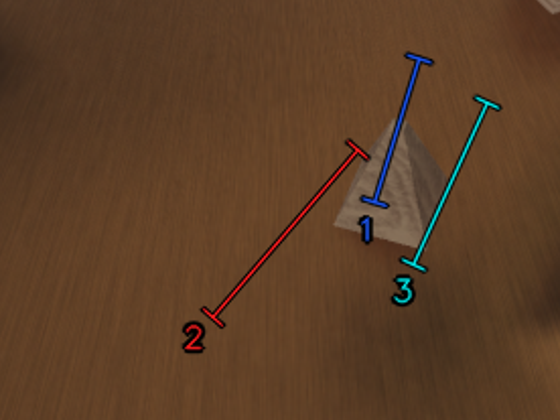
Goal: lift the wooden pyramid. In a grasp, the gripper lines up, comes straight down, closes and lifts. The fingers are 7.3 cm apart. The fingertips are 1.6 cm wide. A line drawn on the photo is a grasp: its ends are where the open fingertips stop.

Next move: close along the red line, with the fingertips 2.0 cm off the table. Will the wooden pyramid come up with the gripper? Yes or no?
No
